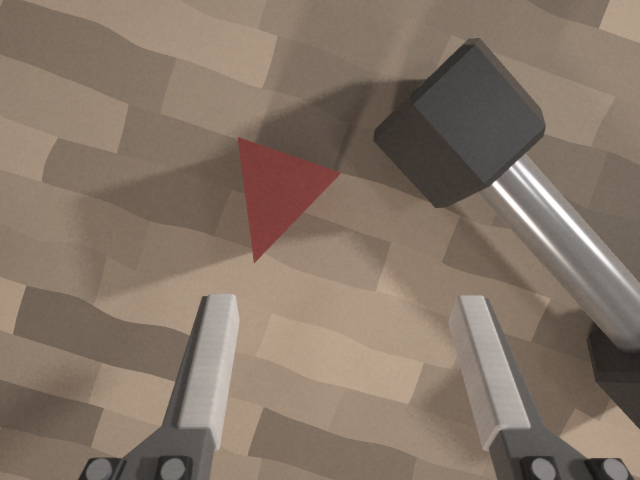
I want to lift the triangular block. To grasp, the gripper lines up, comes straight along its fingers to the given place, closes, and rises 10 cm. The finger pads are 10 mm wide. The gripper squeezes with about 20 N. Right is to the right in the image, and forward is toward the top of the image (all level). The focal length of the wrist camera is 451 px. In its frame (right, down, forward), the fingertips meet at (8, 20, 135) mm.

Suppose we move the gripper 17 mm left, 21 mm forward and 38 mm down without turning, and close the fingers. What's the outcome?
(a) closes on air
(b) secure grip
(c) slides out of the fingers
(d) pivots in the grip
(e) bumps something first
c

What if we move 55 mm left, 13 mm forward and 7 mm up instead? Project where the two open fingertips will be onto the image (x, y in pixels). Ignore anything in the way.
(33, 268) and (264, 269)

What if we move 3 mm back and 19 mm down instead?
(247, 302) and (434, 303)
